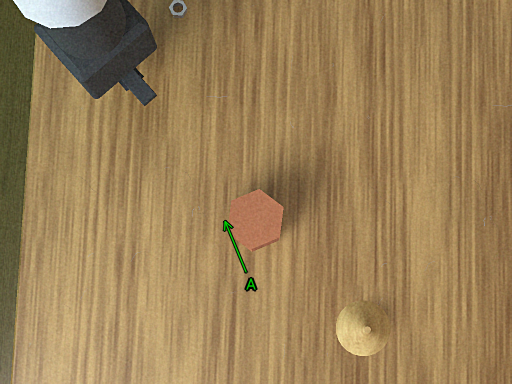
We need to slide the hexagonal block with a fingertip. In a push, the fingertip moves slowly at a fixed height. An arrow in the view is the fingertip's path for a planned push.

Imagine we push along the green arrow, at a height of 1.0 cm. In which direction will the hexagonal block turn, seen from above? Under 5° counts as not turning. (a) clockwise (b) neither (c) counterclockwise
a
